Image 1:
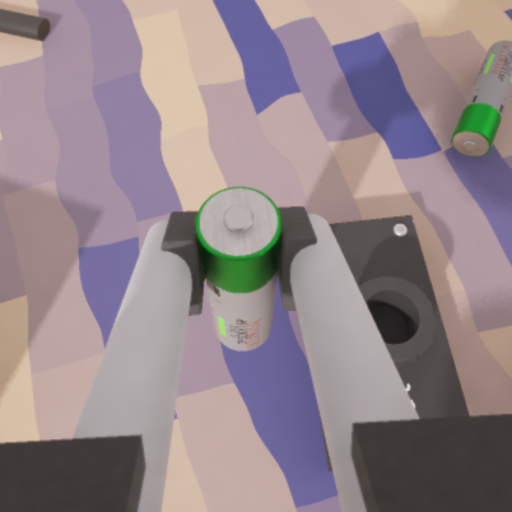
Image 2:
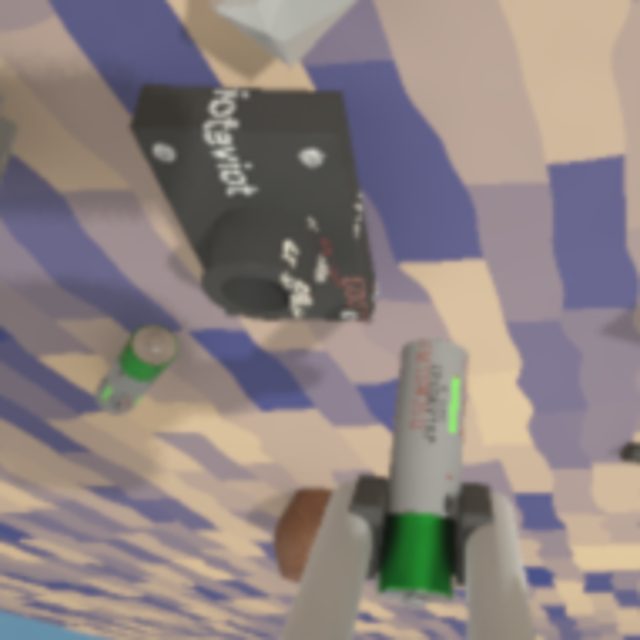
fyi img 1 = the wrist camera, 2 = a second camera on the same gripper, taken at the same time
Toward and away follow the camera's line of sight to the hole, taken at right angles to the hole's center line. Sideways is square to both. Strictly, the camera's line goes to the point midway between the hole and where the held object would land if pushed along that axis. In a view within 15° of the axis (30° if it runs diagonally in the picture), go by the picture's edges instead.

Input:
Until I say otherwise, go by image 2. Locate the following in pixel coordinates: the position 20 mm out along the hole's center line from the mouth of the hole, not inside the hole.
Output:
(240, 376)
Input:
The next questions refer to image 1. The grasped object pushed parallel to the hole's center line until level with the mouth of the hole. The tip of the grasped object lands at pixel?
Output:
(244, 337)
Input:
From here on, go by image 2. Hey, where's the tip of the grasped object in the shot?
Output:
(435, 352)
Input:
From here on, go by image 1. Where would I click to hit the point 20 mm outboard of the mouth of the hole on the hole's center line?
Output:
(409, 290)
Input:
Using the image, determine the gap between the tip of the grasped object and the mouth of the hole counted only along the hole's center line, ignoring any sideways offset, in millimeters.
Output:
12.9
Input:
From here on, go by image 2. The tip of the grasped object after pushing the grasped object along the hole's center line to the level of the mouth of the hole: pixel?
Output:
(439, 300)
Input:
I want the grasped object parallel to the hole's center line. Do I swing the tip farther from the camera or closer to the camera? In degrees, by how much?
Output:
2 degrees farther
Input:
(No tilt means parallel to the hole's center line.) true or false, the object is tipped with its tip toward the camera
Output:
true
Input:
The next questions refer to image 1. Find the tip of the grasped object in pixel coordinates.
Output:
(243, 323)
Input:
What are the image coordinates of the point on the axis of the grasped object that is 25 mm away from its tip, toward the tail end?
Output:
(241, 282)
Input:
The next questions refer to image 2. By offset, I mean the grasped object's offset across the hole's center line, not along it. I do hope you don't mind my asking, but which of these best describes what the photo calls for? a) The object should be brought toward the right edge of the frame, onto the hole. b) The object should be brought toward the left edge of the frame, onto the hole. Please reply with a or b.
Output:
b
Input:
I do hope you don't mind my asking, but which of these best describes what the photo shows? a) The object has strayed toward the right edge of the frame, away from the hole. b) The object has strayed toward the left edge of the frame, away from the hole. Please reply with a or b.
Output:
a
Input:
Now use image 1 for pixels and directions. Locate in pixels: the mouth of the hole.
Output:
(391, 316)
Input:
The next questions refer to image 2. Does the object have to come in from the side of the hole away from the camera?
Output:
No
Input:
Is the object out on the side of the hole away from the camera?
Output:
No
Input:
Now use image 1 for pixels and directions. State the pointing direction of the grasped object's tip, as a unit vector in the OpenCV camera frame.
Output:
[-0.01, 0.49, 0.87]
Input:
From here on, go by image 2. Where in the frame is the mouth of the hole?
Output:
(256, 294)
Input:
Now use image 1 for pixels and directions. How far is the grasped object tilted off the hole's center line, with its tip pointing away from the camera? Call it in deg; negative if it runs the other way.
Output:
-2
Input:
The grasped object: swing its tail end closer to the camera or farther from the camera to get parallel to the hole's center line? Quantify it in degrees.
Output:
2 degrees closer
